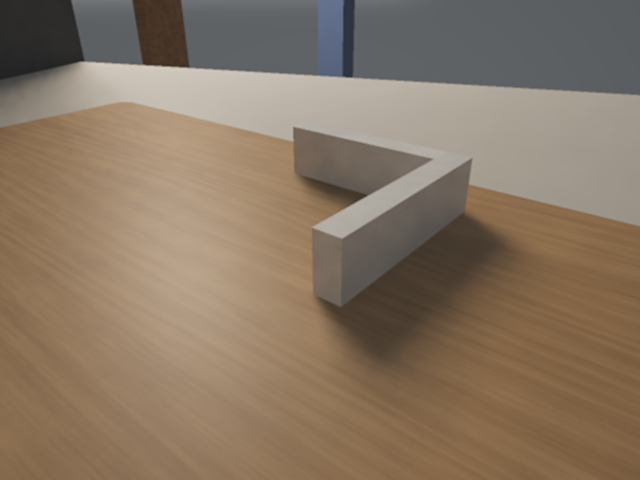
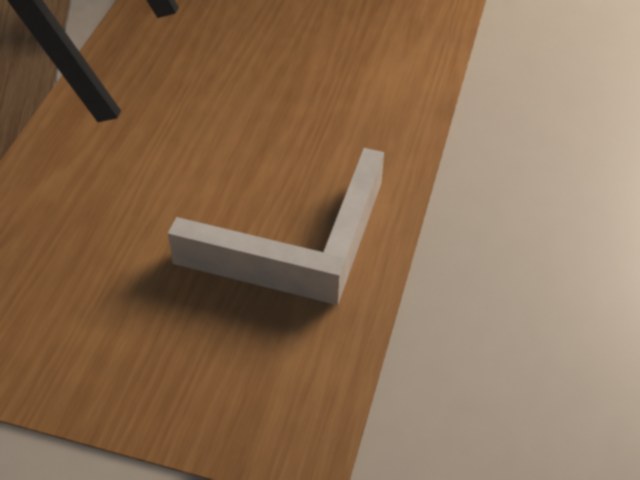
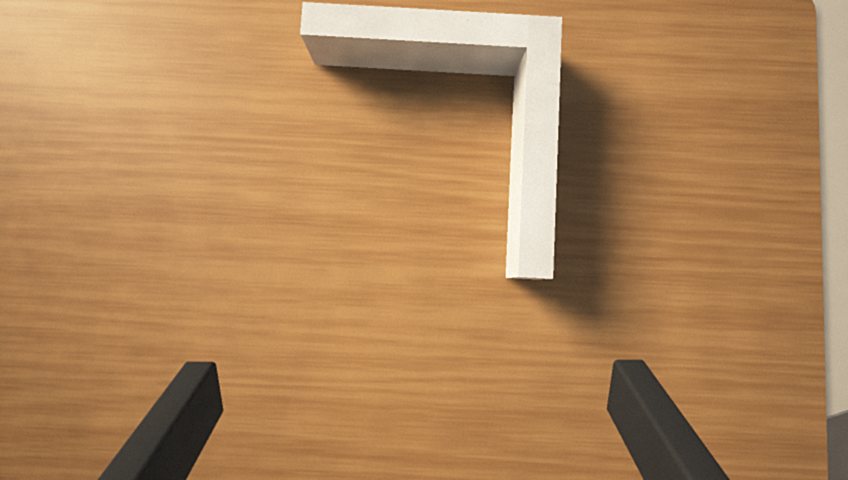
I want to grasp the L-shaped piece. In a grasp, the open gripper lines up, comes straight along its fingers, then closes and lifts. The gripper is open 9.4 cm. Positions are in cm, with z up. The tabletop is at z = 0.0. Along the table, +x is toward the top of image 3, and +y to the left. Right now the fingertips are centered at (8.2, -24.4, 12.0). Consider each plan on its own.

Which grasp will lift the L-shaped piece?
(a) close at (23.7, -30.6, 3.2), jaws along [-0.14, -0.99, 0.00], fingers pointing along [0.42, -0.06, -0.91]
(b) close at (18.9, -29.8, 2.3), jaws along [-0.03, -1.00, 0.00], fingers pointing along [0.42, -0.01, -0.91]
(b)

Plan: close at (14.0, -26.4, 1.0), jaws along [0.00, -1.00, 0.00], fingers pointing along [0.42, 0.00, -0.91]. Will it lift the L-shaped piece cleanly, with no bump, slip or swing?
Yes.

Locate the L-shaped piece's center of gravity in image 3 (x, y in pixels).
(477, 100)

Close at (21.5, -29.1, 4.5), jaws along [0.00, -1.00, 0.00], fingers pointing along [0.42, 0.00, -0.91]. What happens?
The fingers miss it, and close on air.

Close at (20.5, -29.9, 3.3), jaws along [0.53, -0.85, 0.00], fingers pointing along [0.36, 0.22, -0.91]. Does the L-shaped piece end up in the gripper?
No.

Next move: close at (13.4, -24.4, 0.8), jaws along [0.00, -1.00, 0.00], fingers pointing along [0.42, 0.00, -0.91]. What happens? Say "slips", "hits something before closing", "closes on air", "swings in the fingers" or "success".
hits something before closing
